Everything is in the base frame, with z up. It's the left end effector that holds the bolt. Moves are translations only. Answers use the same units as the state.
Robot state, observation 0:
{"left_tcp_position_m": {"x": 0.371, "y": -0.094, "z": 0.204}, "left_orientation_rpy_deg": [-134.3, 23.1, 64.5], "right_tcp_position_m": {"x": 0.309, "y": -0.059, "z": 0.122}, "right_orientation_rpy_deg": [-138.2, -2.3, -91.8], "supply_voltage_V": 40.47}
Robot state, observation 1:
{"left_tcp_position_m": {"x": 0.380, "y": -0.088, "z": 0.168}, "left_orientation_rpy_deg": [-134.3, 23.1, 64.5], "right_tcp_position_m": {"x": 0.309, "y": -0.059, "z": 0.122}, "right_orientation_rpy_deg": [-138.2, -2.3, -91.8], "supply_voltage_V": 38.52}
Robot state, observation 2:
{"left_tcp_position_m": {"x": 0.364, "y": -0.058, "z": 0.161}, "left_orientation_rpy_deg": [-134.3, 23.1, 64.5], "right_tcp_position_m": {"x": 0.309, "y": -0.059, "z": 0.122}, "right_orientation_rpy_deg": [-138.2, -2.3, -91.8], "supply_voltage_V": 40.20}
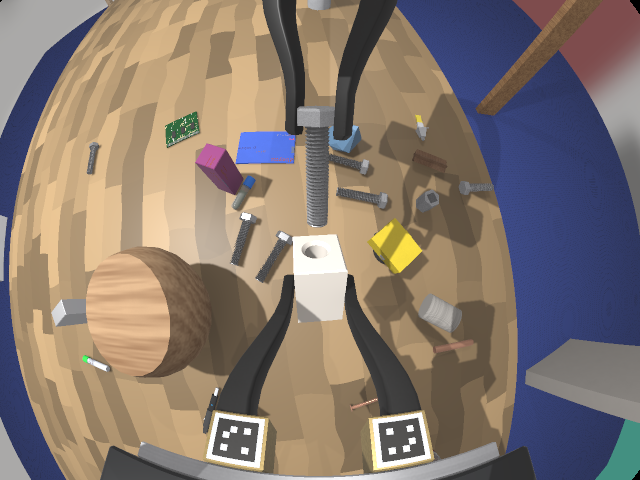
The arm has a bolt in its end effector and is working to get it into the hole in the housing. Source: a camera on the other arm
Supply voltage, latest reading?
40.20 V
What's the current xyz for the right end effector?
{"x": 0.309, "y": -0.059, "z": 0.122}
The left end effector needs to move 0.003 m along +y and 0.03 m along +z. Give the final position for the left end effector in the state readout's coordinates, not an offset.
{"x": 0.364, "y": -0.055, "z": 0.191}
